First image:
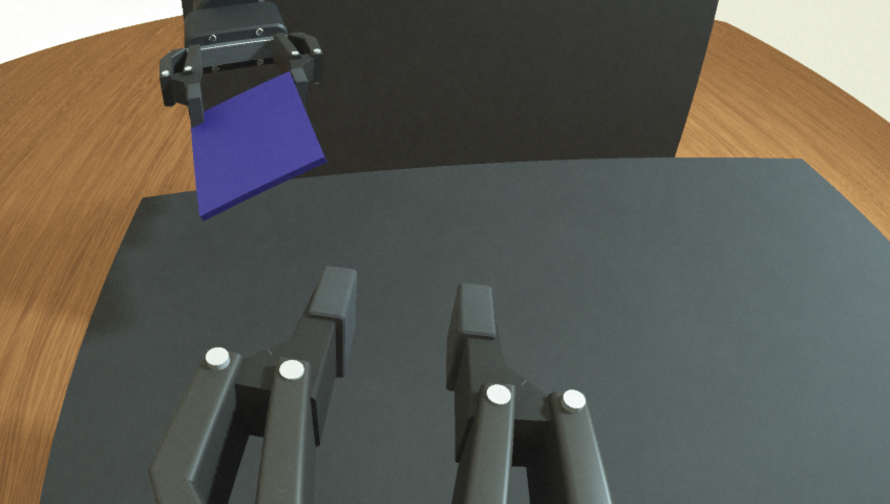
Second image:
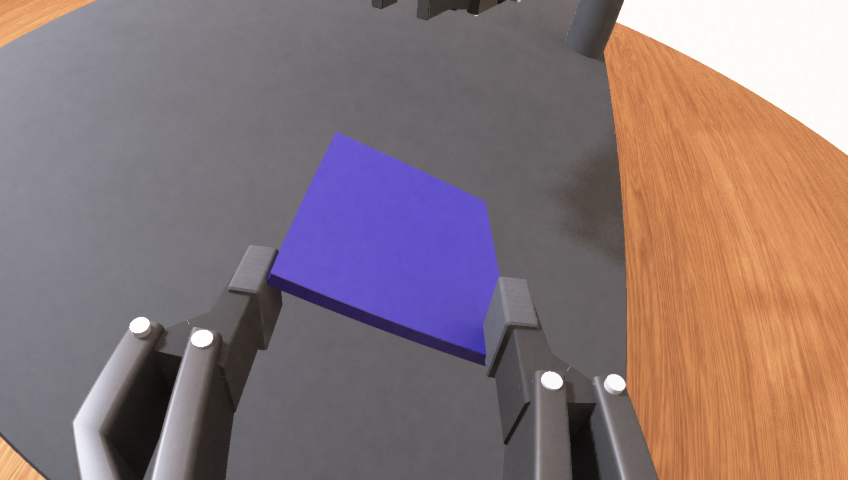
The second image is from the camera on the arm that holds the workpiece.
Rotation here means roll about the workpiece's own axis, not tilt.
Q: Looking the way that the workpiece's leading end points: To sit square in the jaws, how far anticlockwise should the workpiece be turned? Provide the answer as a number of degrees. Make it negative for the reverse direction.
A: 19
